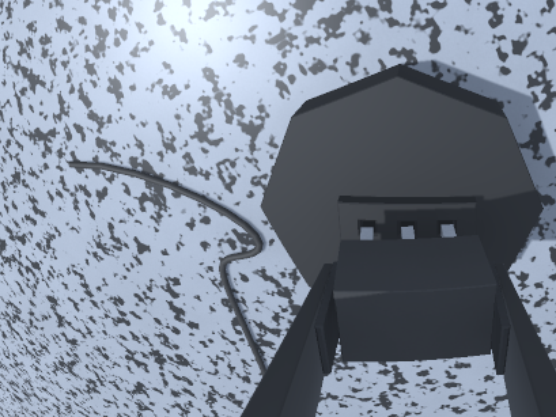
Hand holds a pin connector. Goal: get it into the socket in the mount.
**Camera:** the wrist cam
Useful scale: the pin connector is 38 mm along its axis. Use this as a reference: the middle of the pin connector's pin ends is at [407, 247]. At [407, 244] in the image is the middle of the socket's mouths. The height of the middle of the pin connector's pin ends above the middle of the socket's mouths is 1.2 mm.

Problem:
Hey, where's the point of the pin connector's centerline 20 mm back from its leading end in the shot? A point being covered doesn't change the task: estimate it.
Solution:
[411, 285]
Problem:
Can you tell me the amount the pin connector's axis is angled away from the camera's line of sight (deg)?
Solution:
33
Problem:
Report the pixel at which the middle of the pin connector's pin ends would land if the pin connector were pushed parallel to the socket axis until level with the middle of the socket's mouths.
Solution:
[407, 245]
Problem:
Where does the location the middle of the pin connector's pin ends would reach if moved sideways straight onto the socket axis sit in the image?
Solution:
[407, 246]
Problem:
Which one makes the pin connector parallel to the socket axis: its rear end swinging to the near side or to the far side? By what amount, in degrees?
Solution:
0 degrees
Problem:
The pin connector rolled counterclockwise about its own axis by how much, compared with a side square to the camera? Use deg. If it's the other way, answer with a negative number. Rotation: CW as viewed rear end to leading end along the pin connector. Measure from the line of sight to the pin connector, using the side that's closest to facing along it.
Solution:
-4
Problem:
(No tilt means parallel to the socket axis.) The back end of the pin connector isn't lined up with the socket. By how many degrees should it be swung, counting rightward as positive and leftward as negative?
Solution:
-4°
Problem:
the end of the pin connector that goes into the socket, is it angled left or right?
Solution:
left
